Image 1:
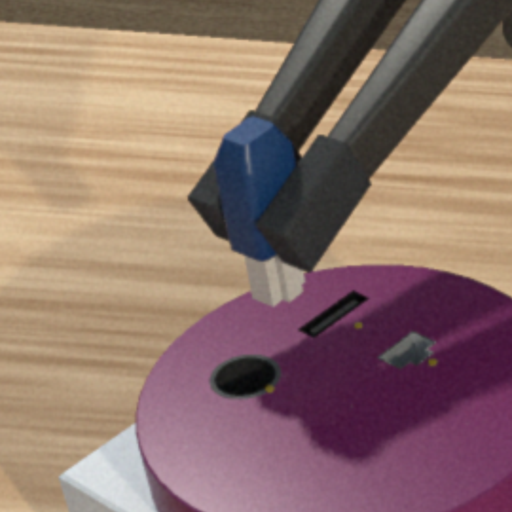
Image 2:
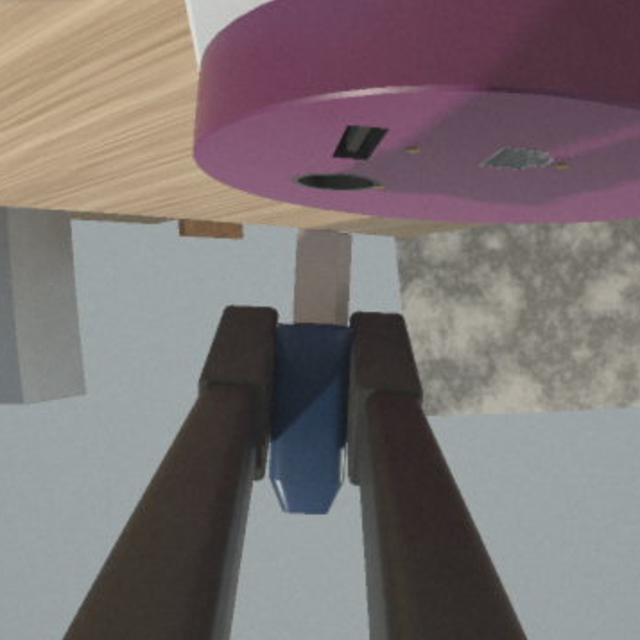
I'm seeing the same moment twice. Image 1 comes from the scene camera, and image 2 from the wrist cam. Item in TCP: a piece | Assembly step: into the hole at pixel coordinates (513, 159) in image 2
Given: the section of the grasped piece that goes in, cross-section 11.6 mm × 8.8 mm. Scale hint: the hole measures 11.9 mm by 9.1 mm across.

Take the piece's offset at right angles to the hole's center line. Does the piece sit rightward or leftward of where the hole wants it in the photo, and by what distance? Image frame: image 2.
Leftward, 31.1 mm
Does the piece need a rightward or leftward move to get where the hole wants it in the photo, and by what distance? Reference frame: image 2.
Rightward, 31.1 mm
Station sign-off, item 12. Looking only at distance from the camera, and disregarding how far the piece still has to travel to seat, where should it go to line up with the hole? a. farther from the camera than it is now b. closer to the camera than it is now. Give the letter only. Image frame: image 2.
b
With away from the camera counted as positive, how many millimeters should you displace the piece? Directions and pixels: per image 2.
-5.4 mm
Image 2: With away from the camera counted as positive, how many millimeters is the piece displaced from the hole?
5.4 mm
